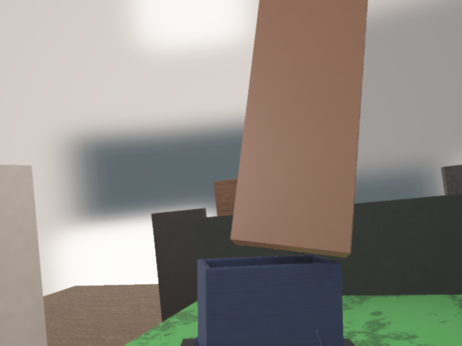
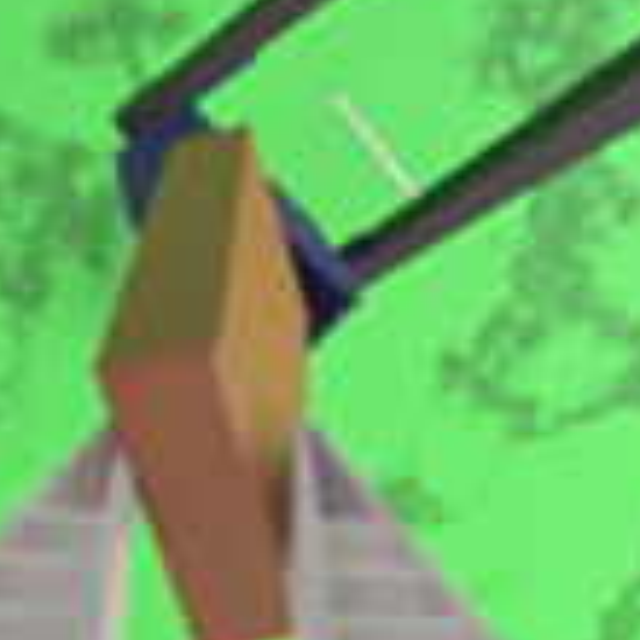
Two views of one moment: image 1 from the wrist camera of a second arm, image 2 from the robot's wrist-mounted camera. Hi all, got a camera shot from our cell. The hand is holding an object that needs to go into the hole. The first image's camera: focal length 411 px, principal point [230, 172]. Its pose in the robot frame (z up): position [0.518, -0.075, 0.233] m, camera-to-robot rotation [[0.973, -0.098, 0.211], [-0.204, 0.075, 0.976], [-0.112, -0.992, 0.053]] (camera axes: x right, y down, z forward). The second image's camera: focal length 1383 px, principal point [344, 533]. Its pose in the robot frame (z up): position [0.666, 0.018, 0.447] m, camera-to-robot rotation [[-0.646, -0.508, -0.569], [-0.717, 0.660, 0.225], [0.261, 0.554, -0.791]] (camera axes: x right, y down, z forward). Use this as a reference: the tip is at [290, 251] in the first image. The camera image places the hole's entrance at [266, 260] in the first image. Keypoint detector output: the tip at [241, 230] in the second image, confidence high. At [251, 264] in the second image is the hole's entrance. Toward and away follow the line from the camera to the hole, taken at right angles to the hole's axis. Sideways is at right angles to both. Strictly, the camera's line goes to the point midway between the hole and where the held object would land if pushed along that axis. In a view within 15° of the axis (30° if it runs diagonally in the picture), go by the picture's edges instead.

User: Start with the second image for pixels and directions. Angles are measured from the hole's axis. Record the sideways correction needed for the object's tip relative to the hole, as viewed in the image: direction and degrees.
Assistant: Left, 8°

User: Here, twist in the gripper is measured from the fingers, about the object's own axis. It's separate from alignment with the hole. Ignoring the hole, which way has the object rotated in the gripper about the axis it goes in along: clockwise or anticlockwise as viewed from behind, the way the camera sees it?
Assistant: anticlockwise

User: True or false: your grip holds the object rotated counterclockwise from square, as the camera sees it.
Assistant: True

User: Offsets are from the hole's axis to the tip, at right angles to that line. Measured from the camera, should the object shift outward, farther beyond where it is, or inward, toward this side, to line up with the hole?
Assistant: Outward

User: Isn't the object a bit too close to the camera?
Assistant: Yes

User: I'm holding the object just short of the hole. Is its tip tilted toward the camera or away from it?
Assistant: Away from the camera.

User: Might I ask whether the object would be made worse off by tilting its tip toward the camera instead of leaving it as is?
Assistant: No

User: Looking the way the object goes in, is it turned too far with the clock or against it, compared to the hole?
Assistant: With it

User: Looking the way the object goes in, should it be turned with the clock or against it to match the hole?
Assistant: Against it
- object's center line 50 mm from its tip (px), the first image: [304, 104]
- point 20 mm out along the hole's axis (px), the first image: [265, 199]
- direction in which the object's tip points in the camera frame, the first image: [-0.12, 0.98, -0.18]
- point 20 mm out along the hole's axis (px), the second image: [268, 302]
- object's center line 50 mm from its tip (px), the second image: [231, 318]
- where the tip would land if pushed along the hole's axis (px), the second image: [239, 225]
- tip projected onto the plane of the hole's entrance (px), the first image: [290, 261]

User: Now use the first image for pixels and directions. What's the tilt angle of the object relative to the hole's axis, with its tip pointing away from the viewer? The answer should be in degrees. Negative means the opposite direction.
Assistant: -8

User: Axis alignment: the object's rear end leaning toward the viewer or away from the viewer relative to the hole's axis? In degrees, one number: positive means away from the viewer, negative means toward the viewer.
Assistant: 8
